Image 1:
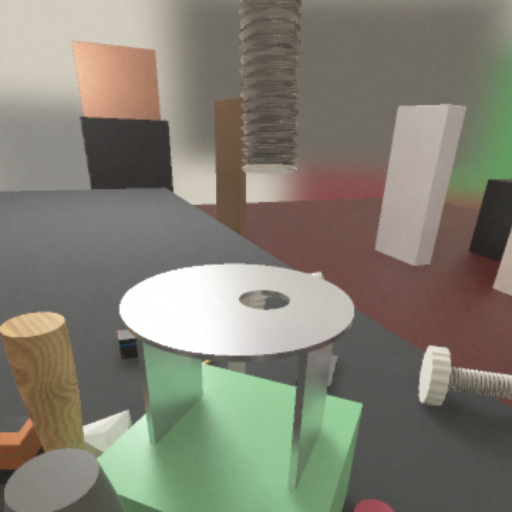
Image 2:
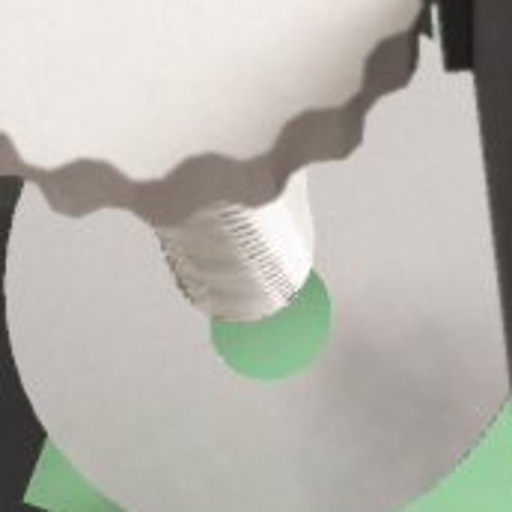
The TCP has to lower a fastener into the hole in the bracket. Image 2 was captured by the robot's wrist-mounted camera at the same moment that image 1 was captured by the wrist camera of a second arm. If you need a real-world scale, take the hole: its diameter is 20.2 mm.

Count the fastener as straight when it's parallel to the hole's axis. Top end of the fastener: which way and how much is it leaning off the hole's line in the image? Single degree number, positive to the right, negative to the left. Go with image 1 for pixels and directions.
-2°
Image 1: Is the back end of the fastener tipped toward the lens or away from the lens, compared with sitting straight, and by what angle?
Away from the lens, 9°
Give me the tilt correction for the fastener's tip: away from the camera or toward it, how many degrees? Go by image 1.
Away from the camera, 9°
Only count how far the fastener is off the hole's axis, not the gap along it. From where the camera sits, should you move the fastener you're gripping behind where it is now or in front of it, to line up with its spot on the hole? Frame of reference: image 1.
In front
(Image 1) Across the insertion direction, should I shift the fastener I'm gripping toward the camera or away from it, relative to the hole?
I should shift it toward the camera.
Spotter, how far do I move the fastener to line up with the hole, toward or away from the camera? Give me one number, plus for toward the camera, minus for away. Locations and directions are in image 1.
+6 mm
